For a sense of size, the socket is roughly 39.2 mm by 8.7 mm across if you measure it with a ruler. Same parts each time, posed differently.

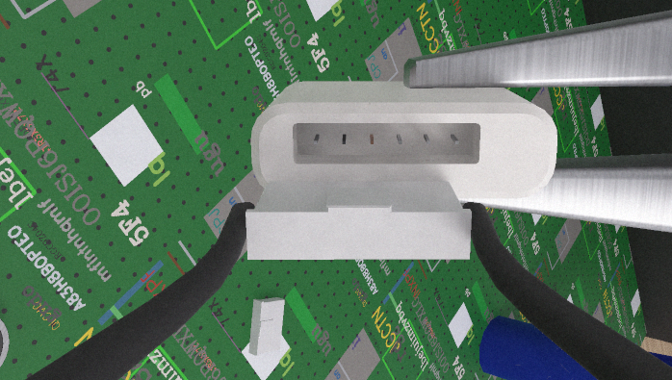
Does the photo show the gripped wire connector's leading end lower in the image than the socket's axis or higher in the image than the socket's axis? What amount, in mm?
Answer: 12 mm lower
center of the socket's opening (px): (386, 143)

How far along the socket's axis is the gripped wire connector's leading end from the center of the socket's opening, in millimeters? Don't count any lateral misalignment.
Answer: Hard to tell from nearly end-on: about 0 to 12 mm. A side view would help.

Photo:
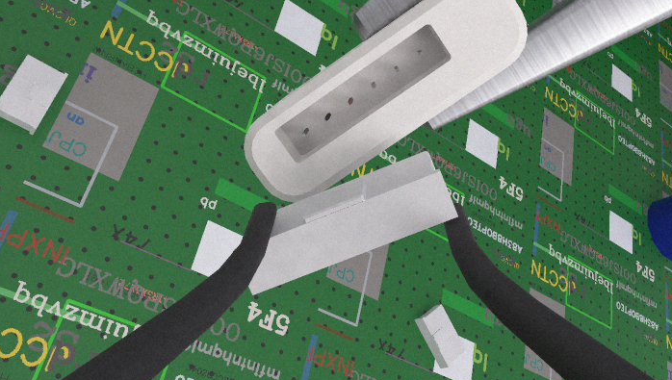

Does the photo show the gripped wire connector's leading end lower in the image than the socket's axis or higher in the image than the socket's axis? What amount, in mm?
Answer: 23 mm lower
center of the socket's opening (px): (361, 95)

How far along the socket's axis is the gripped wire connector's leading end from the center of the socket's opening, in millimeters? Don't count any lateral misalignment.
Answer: Hard to tell from nearly end-on: about 0 to 12 mm. A side view would help.
